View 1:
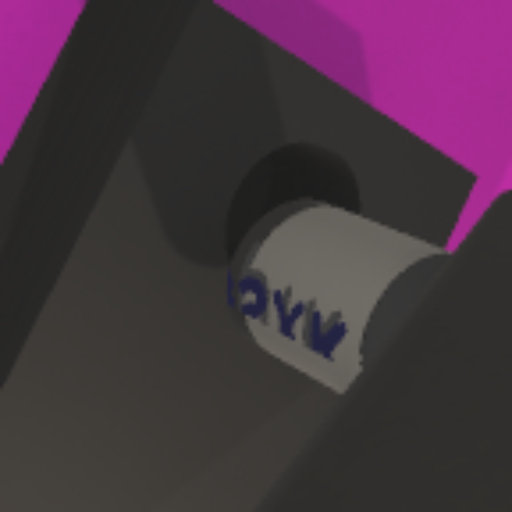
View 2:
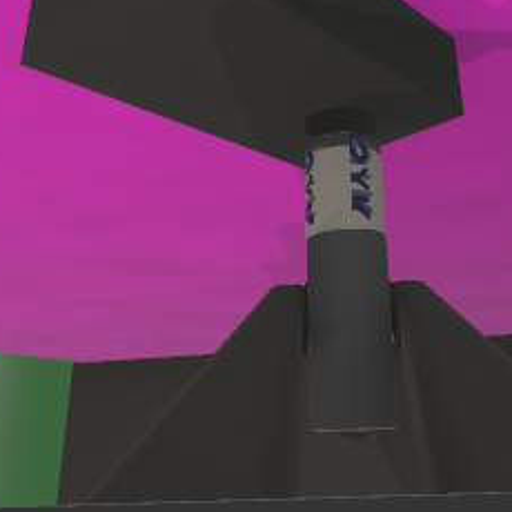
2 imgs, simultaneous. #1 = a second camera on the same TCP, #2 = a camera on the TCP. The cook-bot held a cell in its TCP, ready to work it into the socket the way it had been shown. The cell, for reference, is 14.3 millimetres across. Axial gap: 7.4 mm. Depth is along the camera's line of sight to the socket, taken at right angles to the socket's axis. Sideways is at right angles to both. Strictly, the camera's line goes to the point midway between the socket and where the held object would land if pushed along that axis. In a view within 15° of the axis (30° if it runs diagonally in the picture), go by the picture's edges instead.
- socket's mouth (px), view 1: (296, 221)
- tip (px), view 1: (292, 273)
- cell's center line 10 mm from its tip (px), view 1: (362, 306)
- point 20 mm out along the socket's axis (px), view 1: (432, 279)
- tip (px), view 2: (342, 146)
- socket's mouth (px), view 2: (341, 125)
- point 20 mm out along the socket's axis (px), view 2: (345, 219)
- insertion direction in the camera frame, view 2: [-0.03, -0.93, 0.38]
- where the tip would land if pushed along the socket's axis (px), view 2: (340, 112)
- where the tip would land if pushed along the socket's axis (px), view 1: (247, 251)
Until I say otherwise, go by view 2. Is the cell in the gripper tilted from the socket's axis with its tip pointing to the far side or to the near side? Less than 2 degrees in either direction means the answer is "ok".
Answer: ok
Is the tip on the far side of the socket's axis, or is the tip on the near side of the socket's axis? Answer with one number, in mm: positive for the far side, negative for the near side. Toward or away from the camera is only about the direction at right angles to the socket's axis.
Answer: -6.0
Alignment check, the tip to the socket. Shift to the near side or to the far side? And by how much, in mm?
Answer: far side, 6.0 mm
